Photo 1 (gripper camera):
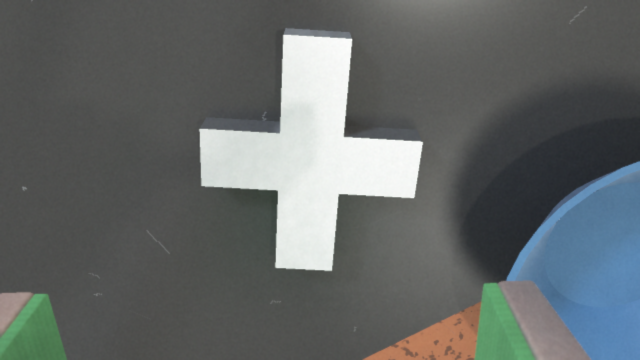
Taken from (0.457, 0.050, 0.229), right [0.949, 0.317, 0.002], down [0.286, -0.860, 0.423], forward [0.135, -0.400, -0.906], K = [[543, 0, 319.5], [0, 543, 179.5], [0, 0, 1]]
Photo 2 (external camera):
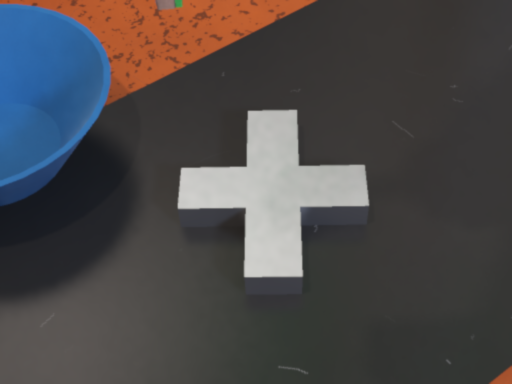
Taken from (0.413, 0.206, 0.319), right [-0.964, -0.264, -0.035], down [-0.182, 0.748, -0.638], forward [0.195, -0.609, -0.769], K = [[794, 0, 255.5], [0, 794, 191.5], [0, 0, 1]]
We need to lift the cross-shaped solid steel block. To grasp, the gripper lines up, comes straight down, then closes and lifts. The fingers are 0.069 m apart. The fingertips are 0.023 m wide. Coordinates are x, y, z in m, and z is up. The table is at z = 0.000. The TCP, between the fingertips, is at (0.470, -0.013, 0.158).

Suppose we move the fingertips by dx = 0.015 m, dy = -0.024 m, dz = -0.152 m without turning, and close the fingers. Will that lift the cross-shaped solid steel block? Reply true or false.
false

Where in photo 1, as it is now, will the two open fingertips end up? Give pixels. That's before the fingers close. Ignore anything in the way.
(238, 156) and (394, 152)

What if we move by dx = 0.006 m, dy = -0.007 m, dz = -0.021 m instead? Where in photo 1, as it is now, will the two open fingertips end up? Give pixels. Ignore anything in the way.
(131, 307) and (460, 299)
